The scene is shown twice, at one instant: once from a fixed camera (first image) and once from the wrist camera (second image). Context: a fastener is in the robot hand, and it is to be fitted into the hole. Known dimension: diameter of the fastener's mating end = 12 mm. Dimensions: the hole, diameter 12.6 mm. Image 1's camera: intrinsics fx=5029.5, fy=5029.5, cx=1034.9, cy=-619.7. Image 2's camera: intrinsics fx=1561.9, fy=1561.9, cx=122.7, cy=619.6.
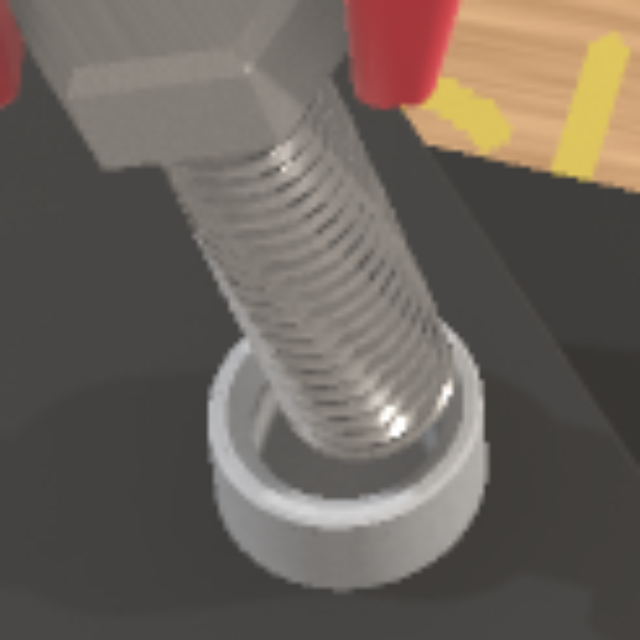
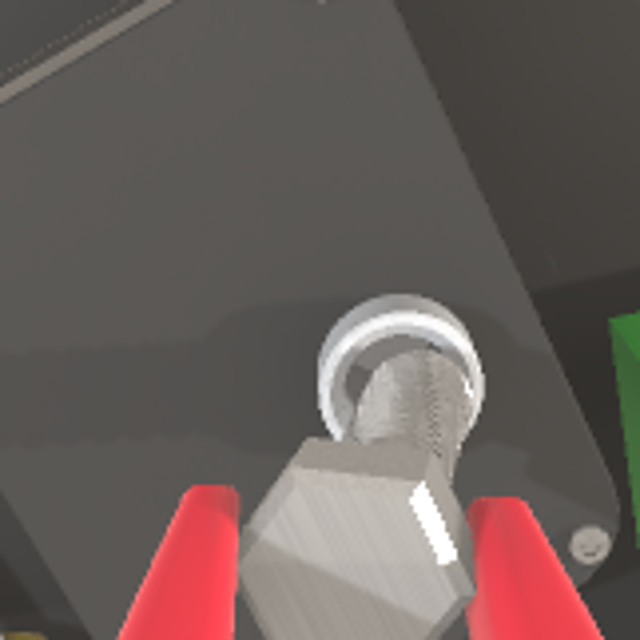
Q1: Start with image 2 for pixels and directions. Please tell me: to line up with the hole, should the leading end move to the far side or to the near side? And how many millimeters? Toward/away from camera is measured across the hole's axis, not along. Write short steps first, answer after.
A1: Image 2: leading end at (419, 400), hole at (401, 392)
Image 1: leading end at (372, 386), hole at (345, 405)
Let g be the gap along the axis, d the offset away from image 2's camera, and s the offset to the right in image 2
s ≈ 1.8 mm
In image 2 it looks 1.3 mm out along the axis: 0.32 g + 0.95 d - 0.01 s = 1.3
In image 1 it looks 1.0 mm out along the axis: 0.55 g - 0.82 d + 0.16 s = 1.0
Solving: g = 2.2 mm, d = 0.6 mm
Answer: near side, 0.6 mm
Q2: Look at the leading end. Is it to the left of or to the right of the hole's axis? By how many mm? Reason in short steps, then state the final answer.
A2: Leading end at (419, 400), hole at (401, 392)
Gap along the axis ≈ 2.2 mm
Pushed straight in, it lands at (418, 393)
Its miss has a component of 16.2 px right
Scale that way ≈ 9.08 px/mm
Offset = 16.2 / 9.08 = 1.8 mm
Answer: right, 1.8 mm
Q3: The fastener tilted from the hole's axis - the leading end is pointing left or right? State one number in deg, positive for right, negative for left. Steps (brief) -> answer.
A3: Leading end at (419, 400)
30 mm back along its center line: (379, 499)
If it were straight, that would be at (445, 500)
The difference has a component of 64.3 px left
At about 10.79 px/mm, that's 64.3 / 10.79 = 6.0 mm
Its tail end leans asin(6.0 / 30) = 12° that way, so its leading end points right
Answer: 12
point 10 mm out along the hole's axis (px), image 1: (337, 320)
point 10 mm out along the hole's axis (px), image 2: (407, 421)
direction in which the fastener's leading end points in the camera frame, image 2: [0.29, -0.43, 0.85]
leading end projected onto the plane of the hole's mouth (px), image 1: (373, 405)
